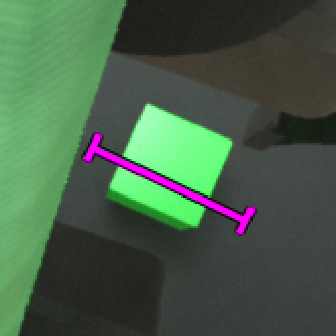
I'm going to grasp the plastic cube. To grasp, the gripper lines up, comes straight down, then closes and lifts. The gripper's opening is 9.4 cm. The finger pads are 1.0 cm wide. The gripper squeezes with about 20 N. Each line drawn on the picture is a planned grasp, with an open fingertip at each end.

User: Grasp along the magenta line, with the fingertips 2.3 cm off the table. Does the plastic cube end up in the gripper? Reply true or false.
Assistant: true
